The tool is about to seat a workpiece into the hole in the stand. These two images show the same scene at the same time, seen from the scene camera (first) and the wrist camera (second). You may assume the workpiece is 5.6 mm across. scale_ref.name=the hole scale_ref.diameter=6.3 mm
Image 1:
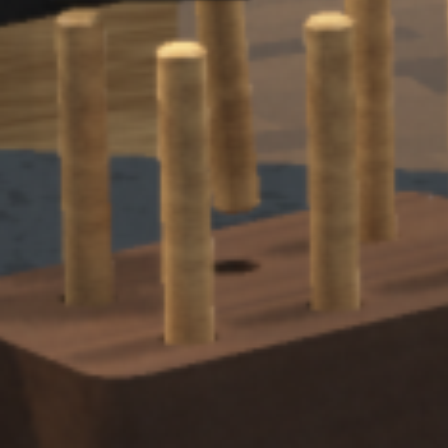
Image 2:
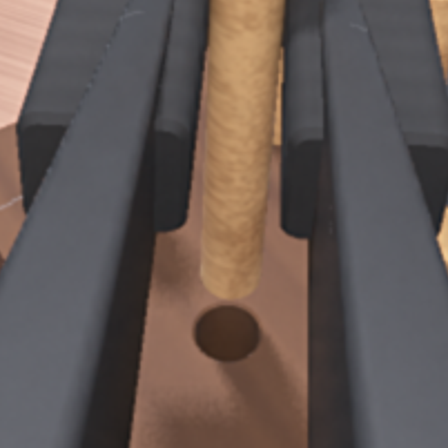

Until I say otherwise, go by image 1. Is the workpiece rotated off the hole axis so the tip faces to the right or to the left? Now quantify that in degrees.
3 deg right

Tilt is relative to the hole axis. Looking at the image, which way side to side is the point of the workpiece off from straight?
Right
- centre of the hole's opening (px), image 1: [233, 265]
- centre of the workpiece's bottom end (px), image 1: [236, 208]
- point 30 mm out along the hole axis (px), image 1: [226, 19]
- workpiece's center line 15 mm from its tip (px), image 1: [226, 85]
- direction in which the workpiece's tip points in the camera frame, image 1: [0.08, 0.96, 0.27]
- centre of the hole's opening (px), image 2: [227, 330]
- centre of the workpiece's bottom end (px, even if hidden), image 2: [231, 276]
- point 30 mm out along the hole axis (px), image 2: [242, 91]
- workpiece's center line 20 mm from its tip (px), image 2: [240, 123]
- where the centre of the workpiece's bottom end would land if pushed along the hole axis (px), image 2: [227, 325]
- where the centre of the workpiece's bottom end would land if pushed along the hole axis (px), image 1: [238, 265]

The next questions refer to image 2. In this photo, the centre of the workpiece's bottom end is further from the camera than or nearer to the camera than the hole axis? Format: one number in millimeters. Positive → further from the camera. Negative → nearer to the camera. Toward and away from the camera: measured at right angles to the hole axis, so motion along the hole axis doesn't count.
0.6

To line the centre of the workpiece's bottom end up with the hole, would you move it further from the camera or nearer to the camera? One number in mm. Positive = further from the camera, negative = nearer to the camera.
-0.6
